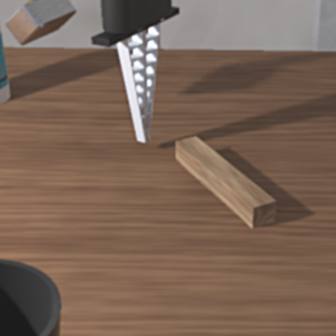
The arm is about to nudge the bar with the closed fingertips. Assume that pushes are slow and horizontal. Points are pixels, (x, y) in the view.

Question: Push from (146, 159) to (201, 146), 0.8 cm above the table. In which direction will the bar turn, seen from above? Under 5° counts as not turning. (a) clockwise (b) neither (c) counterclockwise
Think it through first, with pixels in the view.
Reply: In the view, it goes mostly right.
The center of mass is at (221, 178).
The push's line passes above the center of mass.
Pushing right, above the center of mass, turns it clockwise.
Answer: a
